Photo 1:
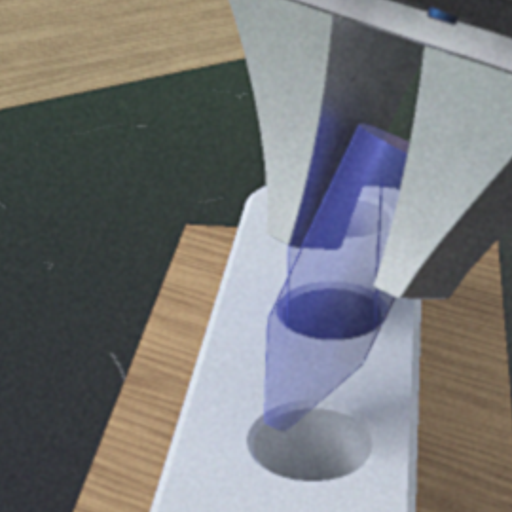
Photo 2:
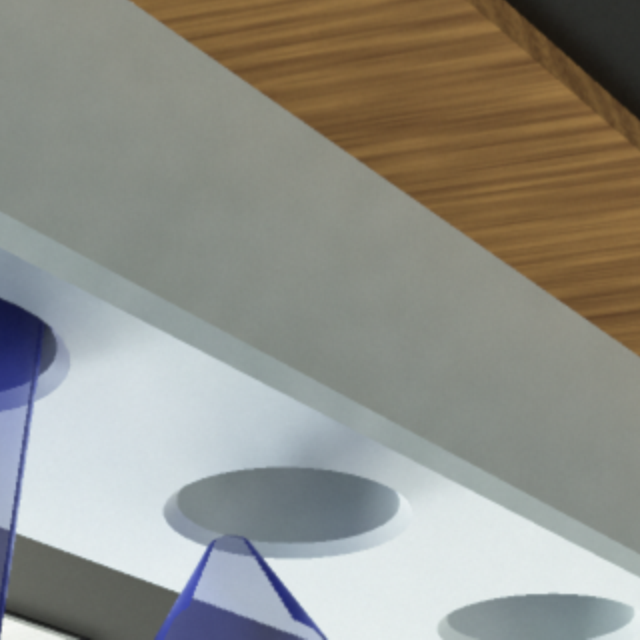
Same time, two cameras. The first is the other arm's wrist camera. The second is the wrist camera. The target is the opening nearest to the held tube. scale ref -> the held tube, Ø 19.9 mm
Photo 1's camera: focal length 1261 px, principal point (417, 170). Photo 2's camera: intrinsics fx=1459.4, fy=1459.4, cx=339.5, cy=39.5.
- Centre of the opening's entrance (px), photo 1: (313, 438)
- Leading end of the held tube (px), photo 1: (275, 424)
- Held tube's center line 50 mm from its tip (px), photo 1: (390, 185)
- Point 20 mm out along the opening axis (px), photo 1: (314, 348)
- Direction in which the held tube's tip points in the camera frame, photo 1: [-0.43, 0.89, 0.11]
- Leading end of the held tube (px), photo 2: (229, 554)
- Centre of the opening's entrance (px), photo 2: (288, 516)
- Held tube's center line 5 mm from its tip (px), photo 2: (232, 590)
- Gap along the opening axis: 2 mm
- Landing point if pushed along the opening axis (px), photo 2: (230, 530)
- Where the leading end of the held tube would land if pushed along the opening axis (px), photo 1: (275, 434)
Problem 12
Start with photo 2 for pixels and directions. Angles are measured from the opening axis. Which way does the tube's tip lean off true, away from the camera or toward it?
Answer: Away
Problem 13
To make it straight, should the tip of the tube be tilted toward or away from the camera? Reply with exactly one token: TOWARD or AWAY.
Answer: TOWARD
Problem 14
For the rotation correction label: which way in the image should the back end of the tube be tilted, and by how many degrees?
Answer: Left, 5°
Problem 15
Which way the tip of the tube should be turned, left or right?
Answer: It should be turned to the right.
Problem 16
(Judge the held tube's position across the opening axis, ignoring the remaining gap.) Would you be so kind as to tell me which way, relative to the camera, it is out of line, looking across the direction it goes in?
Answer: Away from the camera
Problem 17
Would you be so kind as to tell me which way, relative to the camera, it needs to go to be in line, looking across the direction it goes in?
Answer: Toward the camera
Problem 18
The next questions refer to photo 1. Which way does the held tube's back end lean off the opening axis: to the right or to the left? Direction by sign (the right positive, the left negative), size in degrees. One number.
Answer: 24
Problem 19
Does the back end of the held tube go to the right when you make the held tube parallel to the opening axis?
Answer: No
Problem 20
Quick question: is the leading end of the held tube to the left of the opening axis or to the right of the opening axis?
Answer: Left
